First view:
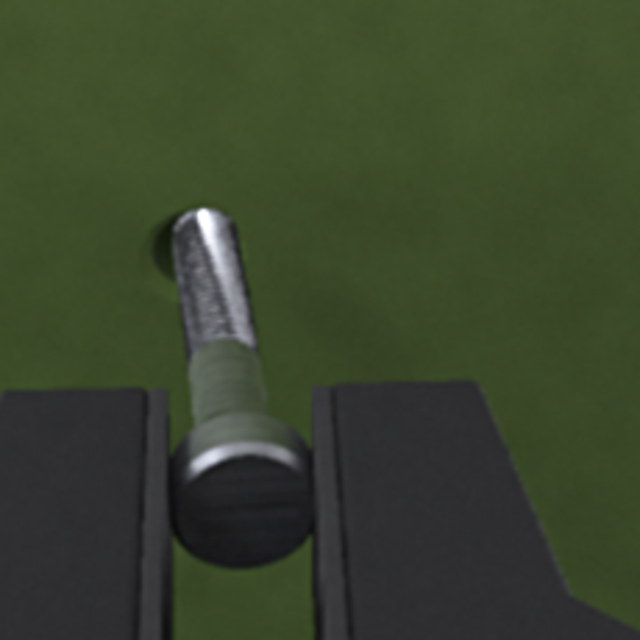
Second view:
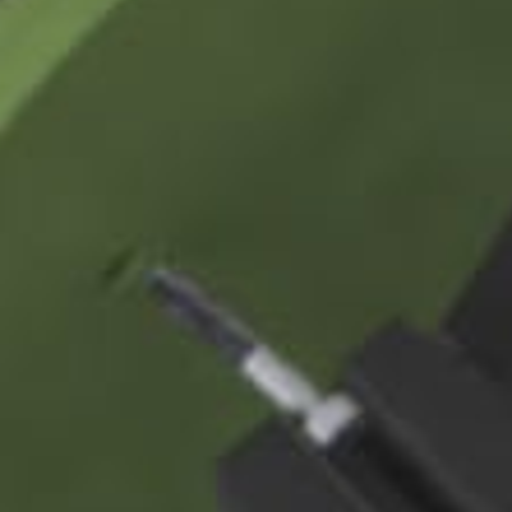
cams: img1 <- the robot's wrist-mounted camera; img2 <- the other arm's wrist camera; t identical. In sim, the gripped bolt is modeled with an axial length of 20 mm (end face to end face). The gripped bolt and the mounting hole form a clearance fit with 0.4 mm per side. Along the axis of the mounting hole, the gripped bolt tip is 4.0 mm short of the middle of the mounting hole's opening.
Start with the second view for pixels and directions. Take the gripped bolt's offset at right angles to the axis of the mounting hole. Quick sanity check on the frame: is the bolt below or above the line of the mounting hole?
Above
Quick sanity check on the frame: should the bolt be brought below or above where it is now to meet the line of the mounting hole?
Below
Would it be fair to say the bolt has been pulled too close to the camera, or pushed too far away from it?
pulled
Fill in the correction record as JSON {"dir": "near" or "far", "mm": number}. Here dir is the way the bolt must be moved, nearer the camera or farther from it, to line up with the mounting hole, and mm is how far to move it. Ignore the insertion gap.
{"dir": "far", "mm": 3.1}
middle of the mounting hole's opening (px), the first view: (192, 257)
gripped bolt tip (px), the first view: (205, 236)
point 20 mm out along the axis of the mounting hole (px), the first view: (231, 519)
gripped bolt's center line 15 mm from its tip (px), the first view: (234, 432)
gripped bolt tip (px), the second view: (158, 275)
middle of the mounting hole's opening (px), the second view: (123, 269)
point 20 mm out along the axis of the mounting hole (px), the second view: (305, 427)
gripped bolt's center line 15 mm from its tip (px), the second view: (297, 397)
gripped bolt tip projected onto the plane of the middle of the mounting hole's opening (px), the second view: (122, 244)
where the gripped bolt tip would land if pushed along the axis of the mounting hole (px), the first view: (198, 192)
